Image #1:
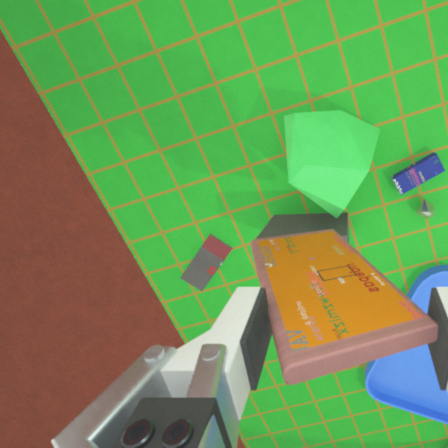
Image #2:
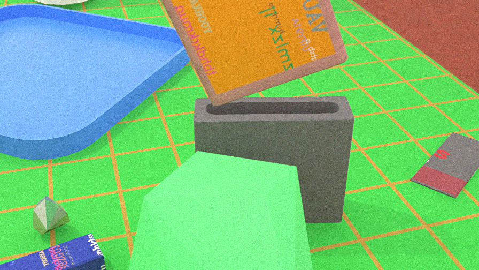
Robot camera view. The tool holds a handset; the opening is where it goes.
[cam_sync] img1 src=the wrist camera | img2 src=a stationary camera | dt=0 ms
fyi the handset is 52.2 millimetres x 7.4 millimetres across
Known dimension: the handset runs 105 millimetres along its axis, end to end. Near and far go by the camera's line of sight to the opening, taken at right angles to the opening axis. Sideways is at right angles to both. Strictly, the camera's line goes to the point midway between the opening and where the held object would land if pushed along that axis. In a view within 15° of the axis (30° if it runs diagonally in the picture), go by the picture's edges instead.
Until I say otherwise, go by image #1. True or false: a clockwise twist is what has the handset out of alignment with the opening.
True
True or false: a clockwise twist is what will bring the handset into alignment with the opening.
False
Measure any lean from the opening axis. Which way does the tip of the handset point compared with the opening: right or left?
Left
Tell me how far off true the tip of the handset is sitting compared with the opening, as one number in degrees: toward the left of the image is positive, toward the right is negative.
19.5°
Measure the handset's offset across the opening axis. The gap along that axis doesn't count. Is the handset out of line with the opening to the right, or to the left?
left
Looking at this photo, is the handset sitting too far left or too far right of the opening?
It's sitting too far left.
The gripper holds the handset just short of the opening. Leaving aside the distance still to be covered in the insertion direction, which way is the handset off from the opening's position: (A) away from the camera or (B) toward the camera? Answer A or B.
B
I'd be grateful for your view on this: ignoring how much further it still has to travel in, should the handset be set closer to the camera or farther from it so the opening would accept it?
farther
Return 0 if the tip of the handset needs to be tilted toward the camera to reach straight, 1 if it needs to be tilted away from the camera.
0
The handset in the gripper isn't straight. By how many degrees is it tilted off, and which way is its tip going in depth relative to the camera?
9.9°, tip away from the camera
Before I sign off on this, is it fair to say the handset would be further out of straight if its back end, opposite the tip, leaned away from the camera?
No
